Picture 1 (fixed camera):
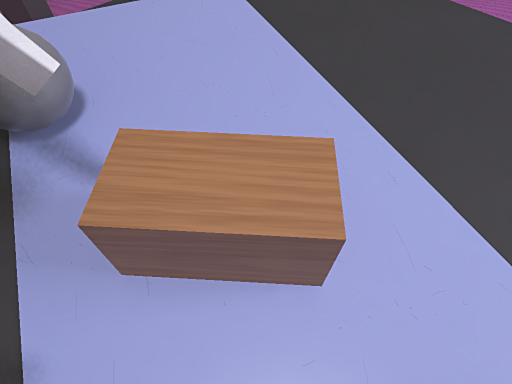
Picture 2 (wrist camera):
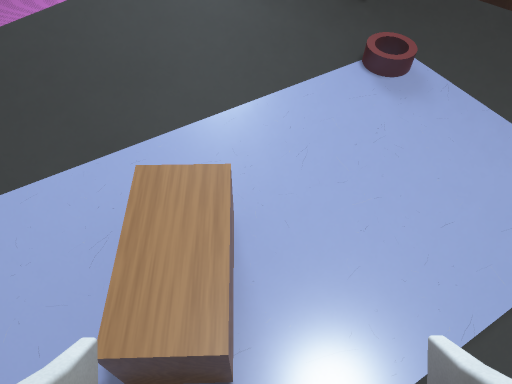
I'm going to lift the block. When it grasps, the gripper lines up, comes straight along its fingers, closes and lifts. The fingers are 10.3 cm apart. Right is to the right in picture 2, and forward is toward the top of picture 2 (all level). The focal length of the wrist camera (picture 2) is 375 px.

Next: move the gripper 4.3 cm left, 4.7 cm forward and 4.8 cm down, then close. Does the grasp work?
Yes
